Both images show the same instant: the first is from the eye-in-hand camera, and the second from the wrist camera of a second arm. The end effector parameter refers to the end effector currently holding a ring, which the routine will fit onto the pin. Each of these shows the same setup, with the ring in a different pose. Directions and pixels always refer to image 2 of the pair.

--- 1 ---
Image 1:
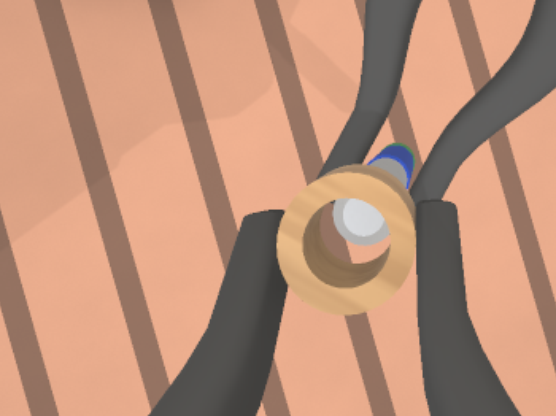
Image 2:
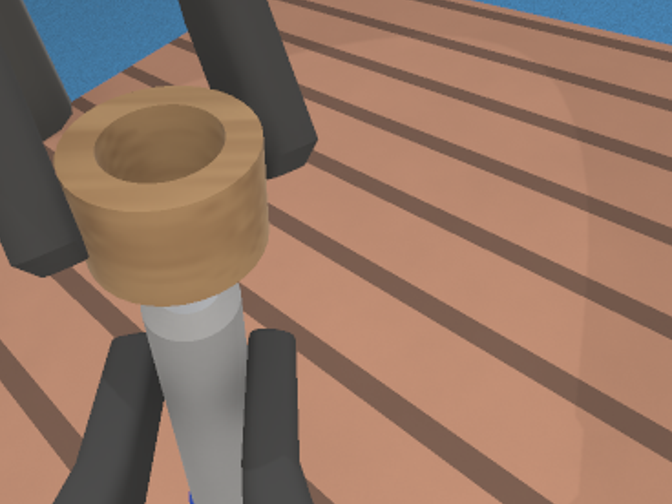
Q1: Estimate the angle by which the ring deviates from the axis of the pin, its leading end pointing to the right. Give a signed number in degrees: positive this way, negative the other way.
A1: 0
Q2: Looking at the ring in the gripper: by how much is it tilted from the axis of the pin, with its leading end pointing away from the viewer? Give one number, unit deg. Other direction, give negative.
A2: 0
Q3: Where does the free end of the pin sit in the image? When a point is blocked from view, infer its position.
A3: (188, 287)

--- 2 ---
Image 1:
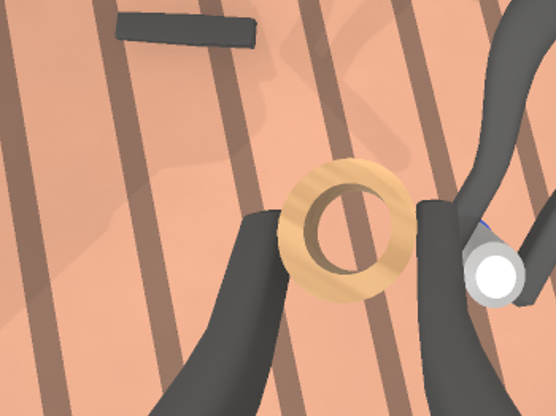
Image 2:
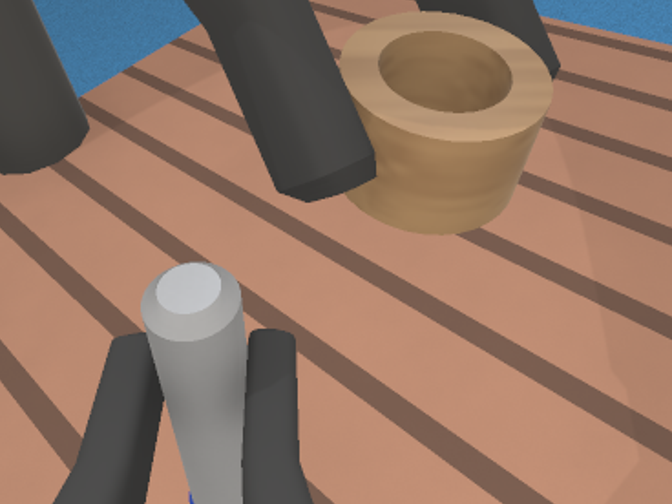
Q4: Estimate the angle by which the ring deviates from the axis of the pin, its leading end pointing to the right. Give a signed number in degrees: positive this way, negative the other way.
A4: -3
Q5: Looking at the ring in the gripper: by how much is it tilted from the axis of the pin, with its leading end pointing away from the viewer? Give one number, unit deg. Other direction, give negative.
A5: 7
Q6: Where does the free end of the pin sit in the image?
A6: (188, 287)

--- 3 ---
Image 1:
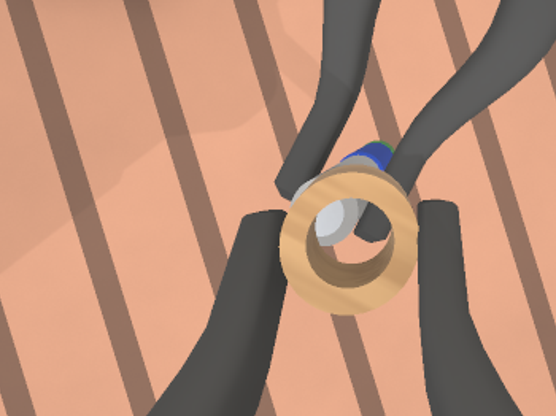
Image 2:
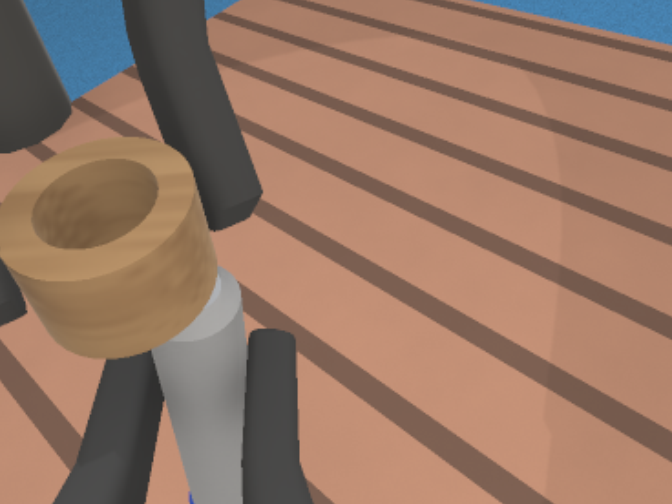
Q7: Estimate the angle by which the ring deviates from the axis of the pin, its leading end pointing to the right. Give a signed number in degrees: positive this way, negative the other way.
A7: 5
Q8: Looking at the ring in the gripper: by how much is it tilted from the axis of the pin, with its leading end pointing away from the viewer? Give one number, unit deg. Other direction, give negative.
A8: 1
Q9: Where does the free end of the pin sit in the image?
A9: (188, 287)
